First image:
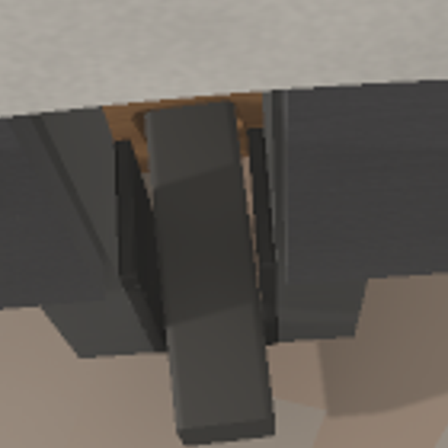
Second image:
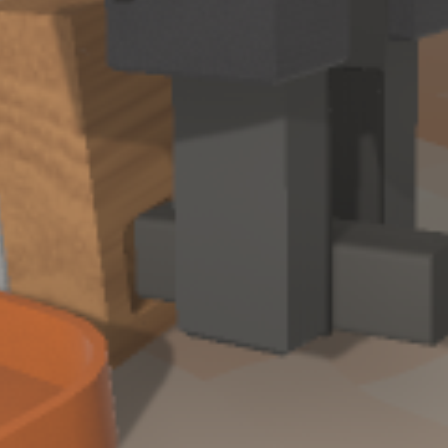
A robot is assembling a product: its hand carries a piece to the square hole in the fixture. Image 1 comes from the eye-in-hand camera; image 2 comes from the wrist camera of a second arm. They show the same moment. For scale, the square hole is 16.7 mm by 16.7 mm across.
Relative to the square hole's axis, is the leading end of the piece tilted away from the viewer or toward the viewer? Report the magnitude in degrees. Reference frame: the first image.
away, 1 deg

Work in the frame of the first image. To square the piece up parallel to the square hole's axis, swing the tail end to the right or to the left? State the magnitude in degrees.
left, 3 deg

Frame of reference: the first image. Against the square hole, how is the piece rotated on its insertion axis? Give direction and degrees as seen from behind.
Clockwise 8°

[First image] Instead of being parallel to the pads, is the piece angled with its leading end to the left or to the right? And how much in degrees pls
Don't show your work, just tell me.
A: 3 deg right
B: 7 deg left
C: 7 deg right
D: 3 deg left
D

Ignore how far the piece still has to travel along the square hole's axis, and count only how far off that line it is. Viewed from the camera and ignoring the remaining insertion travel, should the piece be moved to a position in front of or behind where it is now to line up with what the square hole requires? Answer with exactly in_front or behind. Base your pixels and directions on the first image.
behind

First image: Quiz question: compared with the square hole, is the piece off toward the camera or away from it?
Toward it
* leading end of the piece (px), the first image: [192, 126]
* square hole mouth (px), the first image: [191, 127]
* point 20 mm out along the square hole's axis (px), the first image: [198, 235]
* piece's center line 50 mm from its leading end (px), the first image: [225, 415]
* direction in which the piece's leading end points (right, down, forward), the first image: [-0.11, -0.97, 0.23]
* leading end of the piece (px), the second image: [157, 247]
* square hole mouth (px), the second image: [154, 255]
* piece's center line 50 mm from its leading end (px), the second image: [431, 287]
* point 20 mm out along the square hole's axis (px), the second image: [254, 272]
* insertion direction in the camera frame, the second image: [-0.77, -0.07, 0.63]
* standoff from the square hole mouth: 0.5 mm
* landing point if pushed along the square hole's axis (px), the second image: [155, 247]
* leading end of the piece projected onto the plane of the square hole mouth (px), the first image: [192, 123]
